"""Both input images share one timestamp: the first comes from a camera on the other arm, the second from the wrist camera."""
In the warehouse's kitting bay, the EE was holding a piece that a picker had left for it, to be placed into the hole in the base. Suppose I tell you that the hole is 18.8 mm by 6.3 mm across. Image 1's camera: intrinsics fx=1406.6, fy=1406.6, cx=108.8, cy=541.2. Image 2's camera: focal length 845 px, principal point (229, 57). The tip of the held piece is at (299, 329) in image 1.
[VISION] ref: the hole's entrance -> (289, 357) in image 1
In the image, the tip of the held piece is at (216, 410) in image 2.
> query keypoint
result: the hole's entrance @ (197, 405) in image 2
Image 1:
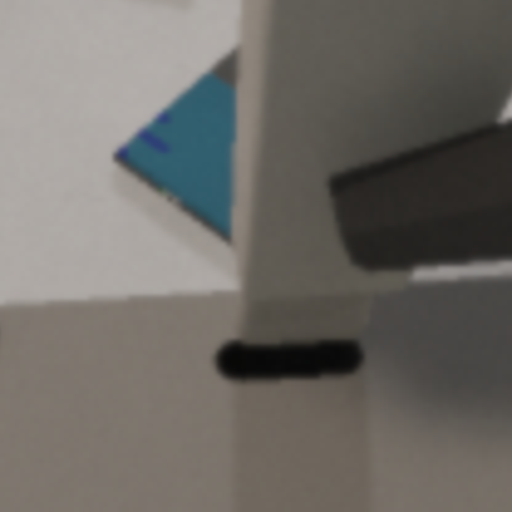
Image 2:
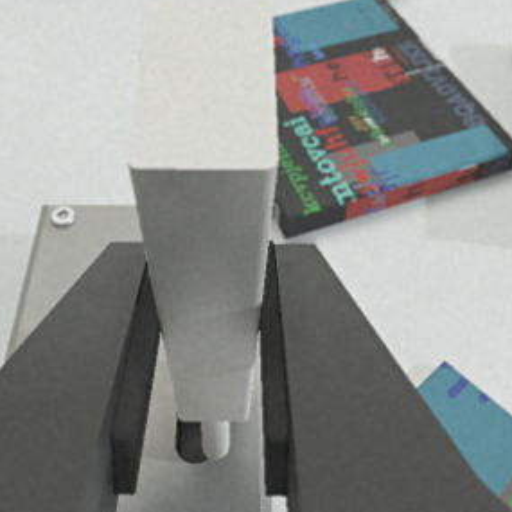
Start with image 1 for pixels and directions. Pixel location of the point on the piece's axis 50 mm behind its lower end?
(381, 31)
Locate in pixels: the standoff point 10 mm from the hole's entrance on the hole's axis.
(301, 312)
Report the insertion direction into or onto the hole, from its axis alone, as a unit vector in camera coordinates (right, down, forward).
[-0.03, 0.42, 0.91]
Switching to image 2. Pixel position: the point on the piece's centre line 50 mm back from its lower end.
(210, 195)
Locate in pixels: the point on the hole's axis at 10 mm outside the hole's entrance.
(195, 371)
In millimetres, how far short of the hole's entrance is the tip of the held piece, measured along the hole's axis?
1.4 mm
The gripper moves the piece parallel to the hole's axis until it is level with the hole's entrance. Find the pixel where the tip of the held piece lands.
(216, 414)
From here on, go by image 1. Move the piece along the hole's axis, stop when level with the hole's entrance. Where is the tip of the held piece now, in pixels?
(297, 335)
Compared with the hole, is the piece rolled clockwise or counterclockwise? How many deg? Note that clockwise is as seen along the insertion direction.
0°
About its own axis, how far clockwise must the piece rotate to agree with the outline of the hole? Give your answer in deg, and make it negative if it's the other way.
0
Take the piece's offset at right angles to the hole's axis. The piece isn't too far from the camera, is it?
Yes, it is.
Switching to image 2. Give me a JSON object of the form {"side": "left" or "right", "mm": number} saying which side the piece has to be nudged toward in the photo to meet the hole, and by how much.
{"side": "left", "mm": 3.1}
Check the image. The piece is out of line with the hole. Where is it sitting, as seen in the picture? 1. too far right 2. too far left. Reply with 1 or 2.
1
